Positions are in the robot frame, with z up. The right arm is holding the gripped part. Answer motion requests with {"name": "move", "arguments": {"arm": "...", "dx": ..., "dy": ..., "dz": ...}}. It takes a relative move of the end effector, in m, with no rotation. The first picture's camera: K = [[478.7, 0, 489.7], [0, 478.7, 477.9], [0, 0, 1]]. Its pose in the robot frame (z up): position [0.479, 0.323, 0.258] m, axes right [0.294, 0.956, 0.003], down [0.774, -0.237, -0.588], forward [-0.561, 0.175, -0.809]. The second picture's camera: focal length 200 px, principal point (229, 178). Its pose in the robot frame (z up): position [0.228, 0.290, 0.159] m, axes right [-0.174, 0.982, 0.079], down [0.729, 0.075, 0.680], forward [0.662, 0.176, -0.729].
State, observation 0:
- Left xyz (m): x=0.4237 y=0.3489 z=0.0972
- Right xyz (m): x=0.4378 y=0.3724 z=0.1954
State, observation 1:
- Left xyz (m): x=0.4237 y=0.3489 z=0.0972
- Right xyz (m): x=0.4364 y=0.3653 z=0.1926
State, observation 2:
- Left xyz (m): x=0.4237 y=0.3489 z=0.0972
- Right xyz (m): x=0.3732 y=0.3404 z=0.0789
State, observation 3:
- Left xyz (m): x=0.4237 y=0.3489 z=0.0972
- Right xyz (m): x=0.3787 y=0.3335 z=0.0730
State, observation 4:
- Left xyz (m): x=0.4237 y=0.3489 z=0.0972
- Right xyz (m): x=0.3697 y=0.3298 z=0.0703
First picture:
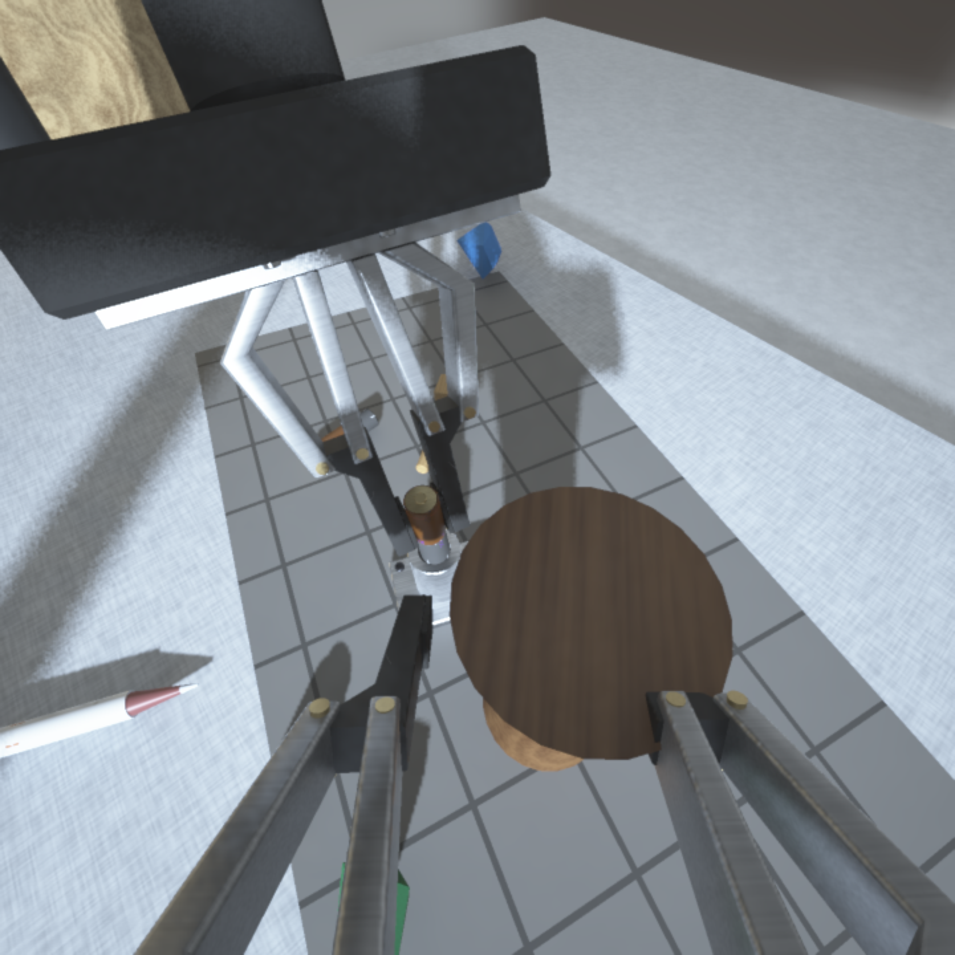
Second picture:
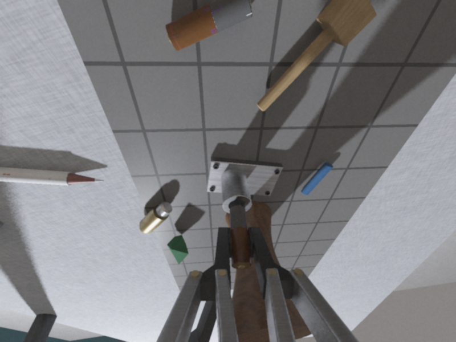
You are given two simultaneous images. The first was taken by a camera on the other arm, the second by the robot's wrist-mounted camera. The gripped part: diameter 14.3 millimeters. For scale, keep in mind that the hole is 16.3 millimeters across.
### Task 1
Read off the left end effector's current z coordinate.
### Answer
0.0972
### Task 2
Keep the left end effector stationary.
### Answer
{"name": "move", "arguments": {"arm": "left", "dx": 0.0000, "dy": 0.0000, "dz": 0.0000}}
